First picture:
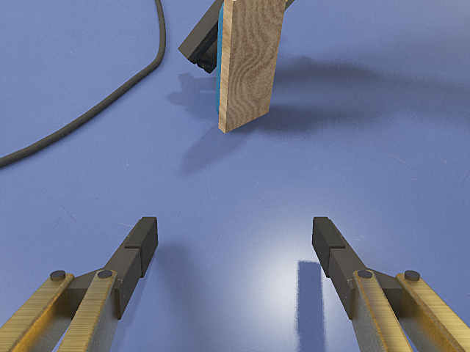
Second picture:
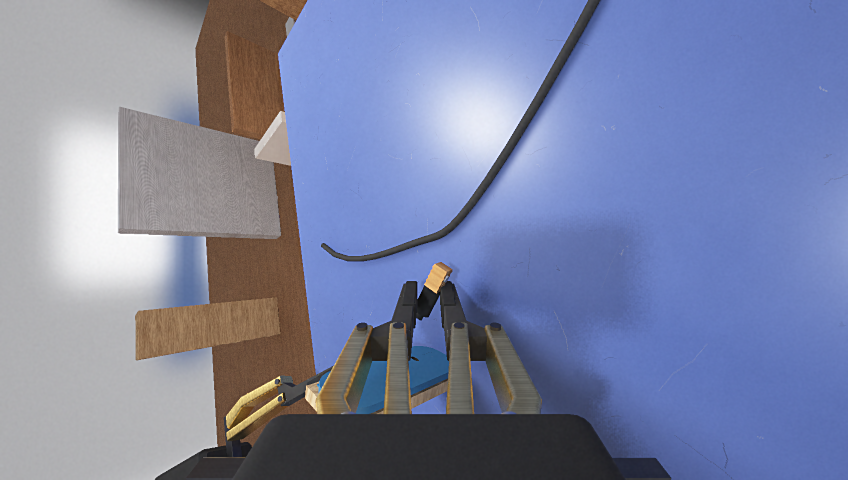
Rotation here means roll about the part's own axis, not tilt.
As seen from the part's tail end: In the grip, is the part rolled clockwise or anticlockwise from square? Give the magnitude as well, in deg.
Clockwise, 32 deg
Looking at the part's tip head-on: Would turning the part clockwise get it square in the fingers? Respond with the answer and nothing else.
Yes
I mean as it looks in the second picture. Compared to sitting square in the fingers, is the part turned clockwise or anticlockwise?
Clockwise
